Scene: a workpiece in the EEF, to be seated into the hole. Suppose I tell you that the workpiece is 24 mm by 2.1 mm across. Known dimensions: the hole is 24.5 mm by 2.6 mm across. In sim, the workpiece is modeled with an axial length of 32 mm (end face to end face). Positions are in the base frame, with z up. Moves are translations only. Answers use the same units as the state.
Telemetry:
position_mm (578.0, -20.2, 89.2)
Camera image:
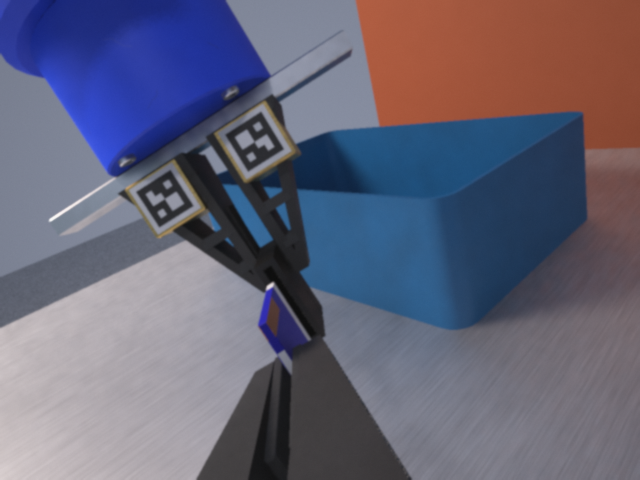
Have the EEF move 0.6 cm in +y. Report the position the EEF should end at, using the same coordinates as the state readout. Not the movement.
(578.0, -14.2, 89.2)
